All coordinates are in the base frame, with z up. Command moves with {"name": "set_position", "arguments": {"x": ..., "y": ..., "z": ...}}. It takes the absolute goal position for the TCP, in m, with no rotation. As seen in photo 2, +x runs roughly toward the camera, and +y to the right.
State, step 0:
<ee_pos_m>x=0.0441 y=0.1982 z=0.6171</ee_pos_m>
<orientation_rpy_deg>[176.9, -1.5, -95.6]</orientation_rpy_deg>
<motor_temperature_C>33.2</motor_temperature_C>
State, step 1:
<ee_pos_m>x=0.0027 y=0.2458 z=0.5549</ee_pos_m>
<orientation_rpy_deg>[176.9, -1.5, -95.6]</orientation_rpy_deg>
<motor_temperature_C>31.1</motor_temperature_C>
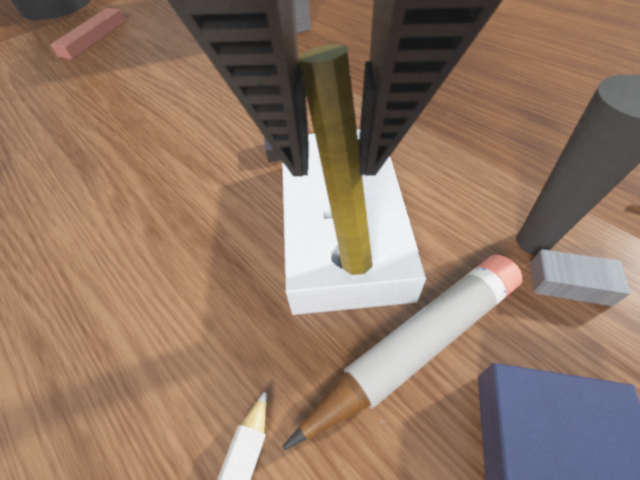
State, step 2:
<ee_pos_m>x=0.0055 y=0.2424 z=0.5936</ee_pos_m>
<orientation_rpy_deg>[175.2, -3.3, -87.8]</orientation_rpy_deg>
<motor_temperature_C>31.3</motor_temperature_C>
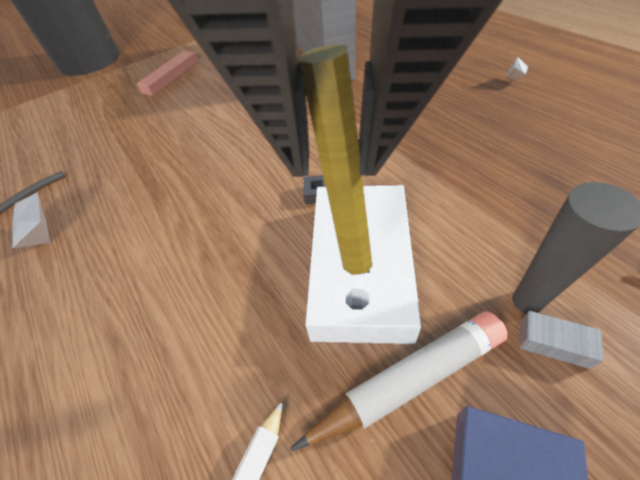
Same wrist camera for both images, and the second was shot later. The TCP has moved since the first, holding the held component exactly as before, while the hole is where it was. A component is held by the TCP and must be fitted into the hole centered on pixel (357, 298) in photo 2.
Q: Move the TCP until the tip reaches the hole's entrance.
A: {"name": "set_position", "arguments": {"x": -0.0022, "y": 0.2421, "z": 0.5516}}

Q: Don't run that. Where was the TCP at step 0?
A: x=0.0441 y=0.1982 z=0.6171
